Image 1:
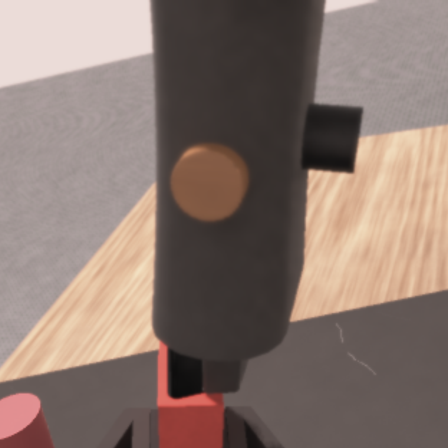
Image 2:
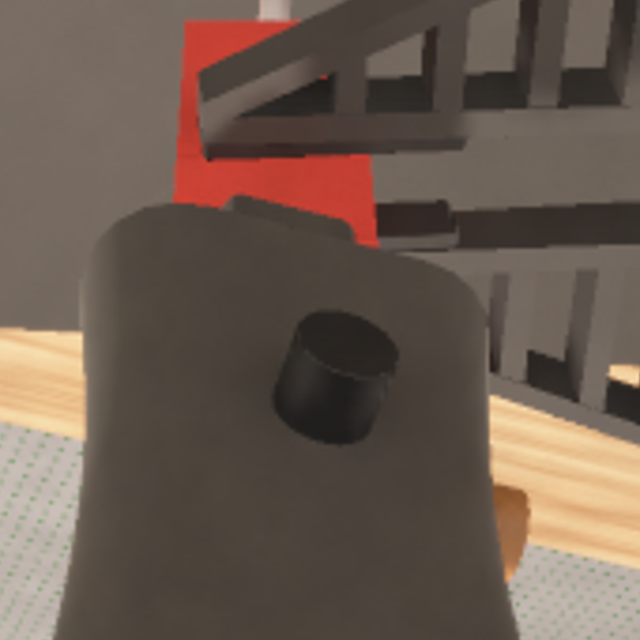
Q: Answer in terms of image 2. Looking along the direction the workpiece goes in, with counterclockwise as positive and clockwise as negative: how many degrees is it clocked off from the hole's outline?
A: -15.9°
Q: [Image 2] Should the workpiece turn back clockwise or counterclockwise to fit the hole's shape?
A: counterclockwise
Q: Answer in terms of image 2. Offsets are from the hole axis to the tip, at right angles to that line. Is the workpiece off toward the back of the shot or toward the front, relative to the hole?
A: Toward the front
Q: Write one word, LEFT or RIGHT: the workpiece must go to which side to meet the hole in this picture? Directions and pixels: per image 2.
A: LEFT
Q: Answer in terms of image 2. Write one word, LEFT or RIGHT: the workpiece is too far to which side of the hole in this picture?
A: RIGHT
